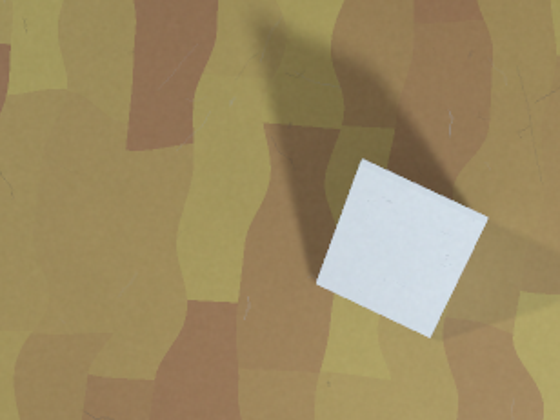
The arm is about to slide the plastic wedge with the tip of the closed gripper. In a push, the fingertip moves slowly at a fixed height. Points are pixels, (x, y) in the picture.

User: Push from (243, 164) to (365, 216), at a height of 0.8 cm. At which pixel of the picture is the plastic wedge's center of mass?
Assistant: (406, 235)

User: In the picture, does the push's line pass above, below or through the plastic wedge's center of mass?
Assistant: Through it

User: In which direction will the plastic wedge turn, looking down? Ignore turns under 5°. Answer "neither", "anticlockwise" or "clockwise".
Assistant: neither
